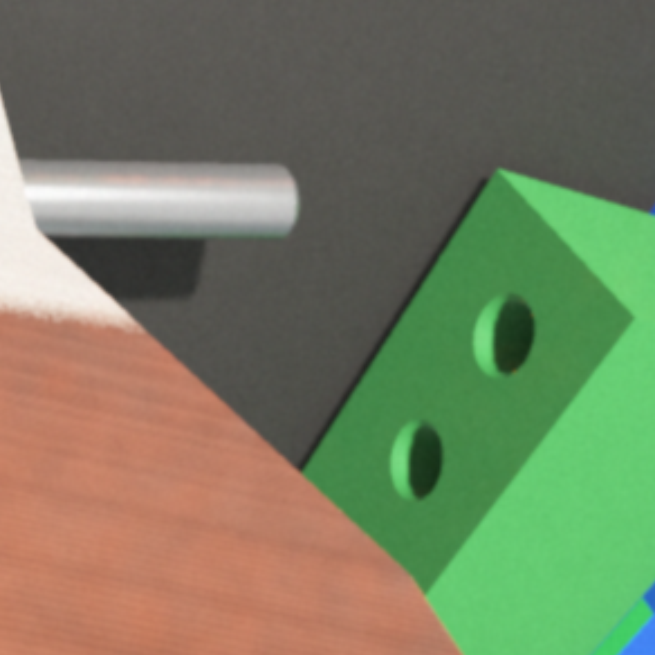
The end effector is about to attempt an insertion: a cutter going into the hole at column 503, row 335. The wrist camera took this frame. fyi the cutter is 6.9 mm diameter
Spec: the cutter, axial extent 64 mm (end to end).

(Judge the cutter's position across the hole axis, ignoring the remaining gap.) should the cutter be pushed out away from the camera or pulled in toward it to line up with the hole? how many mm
pushed out away from the camera, 3 mm
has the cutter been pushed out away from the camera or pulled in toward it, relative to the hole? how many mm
pulled in toward the camera, 3 mm
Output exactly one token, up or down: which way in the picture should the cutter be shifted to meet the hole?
down
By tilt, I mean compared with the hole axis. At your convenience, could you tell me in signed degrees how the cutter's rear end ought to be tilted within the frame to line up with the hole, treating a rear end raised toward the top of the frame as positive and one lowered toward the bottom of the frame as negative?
+14.5°
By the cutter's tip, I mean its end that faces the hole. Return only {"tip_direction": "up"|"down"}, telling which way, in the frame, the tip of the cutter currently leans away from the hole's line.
{"tip_direction": "up"}
